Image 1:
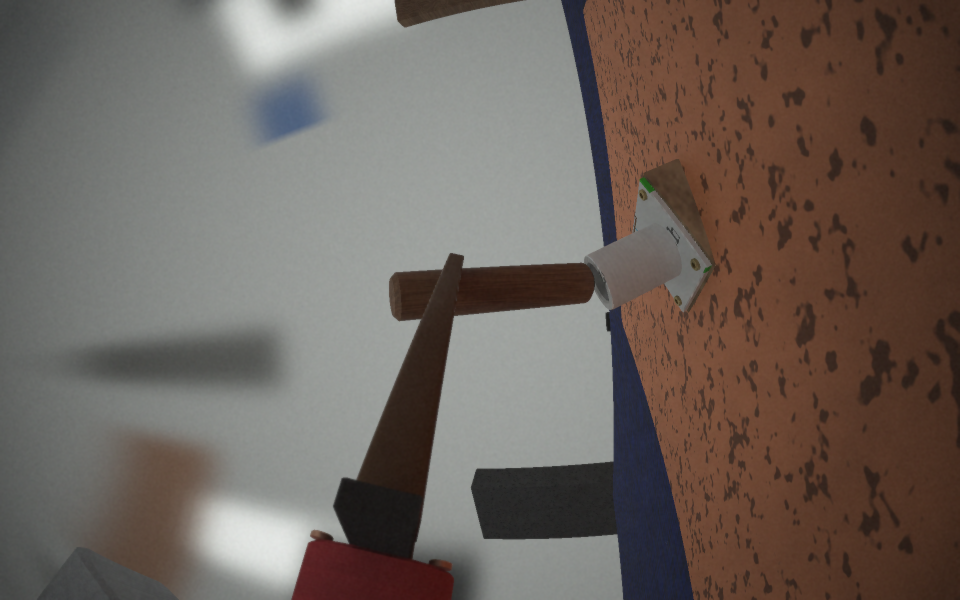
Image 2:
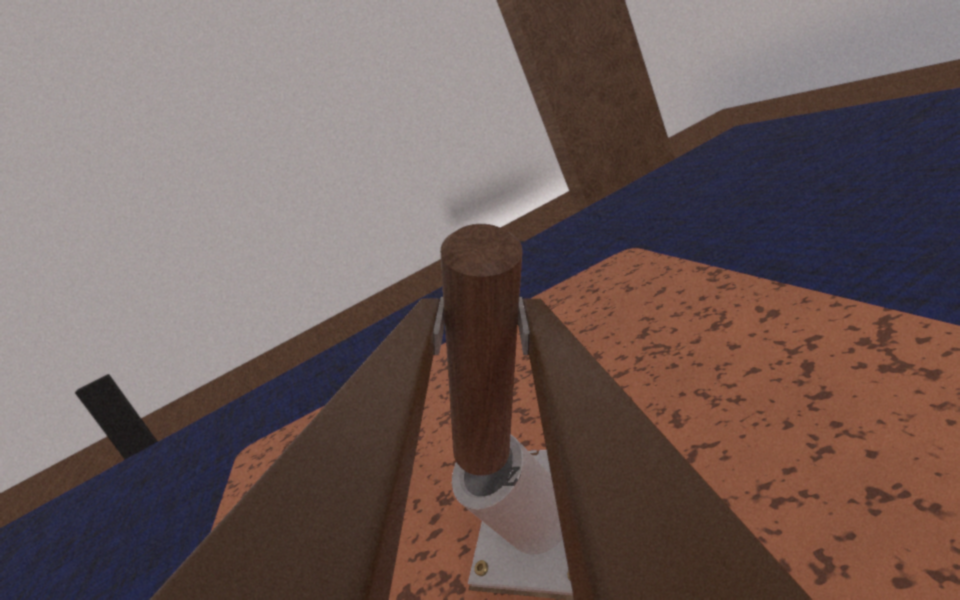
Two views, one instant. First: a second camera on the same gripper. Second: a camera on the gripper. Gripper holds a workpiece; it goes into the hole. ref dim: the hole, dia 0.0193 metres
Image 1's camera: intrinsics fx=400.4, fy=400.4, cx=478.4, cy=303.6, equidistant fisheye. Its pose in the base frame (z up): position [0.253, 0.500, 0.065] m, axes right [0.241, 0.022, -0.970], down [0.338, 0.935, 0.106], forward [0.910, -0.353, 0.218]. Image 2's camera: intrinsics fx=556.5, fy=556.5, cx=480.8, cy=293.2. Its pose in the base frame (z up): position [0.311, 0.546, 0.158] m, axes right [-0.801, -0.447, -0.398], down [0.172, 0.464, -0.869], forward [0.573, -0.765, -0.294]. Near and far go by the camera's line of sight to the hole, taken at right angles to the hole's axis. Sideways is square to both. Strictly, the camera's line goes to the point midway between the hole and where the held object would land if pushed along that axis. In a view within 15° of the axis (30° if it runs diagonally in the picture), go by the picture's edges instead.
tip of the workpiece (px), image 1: (585, 282)
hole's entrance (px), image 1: (597, 283)
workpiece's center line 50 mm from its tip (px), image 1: (487, 289)
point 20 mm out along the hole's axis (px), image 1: (560, 301)
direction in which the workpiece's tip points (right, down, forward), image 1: [0.93, -0.08, 0.35]
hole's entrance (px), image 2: (486, 467)
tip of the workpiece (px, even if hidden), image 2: (481, 452)
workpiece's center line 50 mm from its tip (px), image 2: (481, 356)
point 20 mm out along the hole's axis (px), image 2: (454, 438)
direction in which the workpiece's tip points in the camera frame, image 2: [0.00, 0.73, 0.68]
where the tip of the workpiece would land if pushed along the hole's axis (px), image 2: (489, 460)
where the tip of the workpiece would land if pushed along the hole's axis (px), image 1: (595, 278)
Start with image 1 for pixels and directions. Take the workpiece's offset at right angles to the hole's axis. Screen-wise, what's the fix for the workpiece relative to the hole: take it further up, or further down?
Take it further down on the screen.
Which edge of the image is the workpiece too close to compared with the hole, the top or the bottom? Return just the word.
top
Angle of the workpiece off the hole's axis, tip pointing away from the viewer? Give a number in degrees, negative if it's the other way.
26
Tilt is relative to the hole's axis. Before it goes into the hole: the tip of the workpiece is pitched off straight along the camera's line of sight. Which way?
Away from the lens
